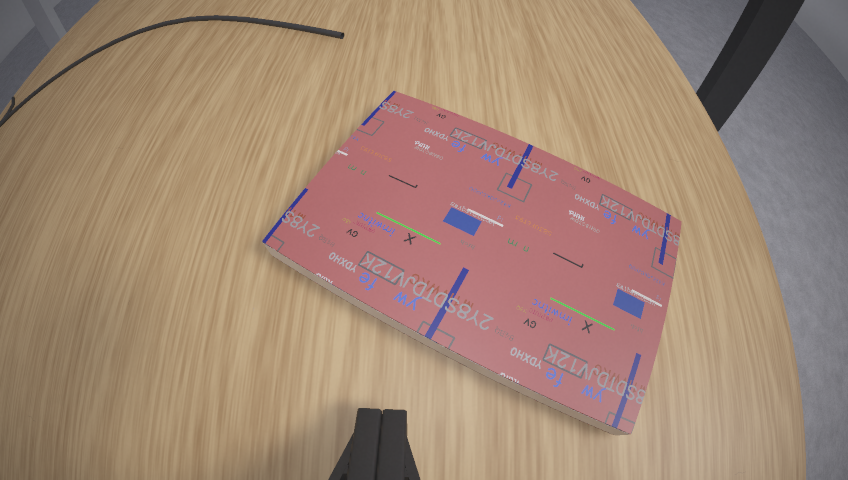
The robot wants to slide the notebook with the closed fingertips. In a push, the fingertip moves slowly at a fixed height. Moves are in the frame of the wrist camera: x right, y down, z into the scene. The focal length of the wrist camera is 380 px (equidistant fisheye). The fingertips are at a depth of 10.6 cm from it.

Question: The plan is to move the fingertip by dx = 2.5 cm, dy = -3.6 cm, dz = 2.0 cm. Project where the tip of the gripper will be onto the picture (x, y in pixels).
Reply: [461, 295]

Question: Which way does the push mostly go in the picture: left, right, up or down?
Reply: up

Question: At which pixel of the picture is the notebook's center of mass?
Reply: [494, 237]

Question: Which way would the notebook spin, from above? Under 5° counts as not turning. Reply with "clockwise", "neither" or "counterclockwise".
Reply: neither
